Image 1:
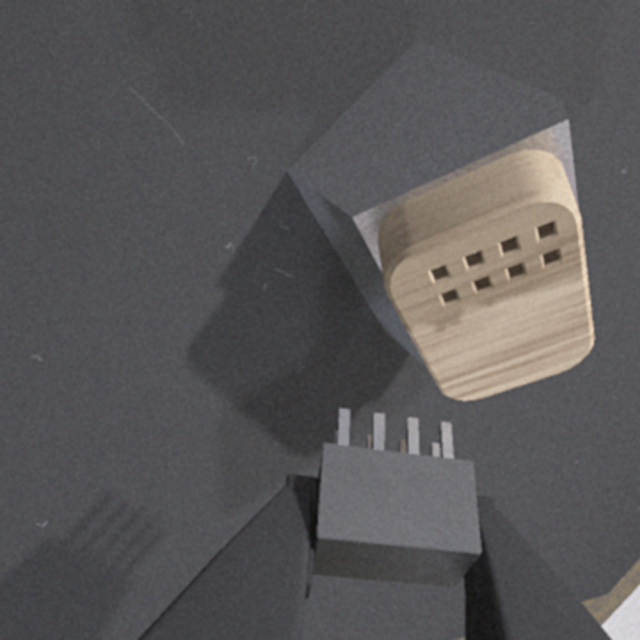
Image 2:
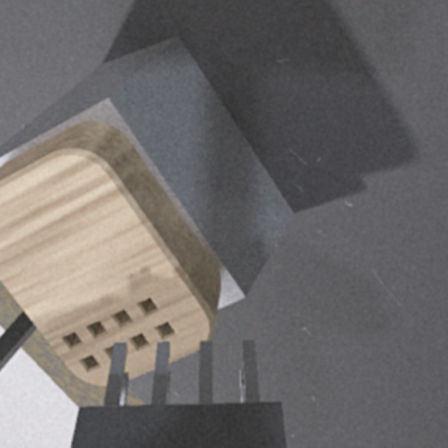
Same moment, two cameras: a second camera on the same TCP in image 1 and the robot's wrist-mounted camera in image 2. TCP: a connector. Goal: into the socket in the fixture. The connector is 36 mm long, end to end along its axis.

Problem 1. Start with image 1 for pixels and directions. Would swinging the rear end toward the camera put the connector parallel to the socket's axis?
no

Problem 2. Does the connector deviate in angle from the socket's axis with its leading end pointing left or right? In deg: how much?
5 degrees right

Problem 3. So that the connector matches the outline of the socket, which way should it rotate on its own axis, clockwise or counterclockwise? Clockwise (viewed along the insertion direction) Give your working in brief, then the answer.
Across its leading end, its midline runs from (336, 422) to (444, 436)
Matched to the socket, that would run from (341, 443) to (444, 415)
So it's rolled about 34° clockwise
Answer: counterclockwise

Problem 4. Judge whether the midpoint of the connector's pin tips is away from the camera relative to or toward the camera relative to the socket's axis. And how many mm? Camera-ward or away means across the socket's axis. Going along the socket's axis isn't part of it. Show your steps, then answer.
Image 1: leading end at (391, 429), socket at (495, 266)
Image 2: leading end at (185, 360), socket at (118, 335)
Let g be the gap along the axis, d the offset away from image 1's camera, and s the offset to the right in image 1
s ≈ -30.8 mm
In image 1 it looks 26.3 mm out along the axis: 0.72 g + 0.69 d + 0.1 s = 26.3
In image 2 it looks 0.0 mm out along the axis: 0.76 g - 0.49 d + 0.42 s = 0.0
Solving: g = 26.6 mm, d = 14.8 mm
Answer: 14.8 mm away
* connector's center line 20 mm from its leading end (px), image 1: (392, 500)
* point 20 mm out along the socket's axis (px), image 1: (514, 336)
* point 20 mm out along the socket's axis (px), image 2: (89, 416)
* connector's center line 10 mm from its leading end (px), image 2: (182, 418)
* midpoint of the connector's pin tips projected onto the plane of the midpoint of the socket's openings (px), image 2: (206, 257)
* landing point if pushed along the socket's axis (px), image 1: (378, 341)

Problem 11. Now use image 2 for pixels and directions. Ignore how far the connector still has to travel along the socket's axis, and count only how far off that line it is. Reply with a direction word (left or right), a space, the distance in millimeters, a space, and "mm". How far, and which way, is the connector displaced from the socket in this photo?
right 15.5 mm

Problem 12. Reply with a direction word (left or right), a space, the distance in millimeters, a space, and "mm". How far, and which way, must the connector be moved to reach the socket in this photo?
left 15.5 mm
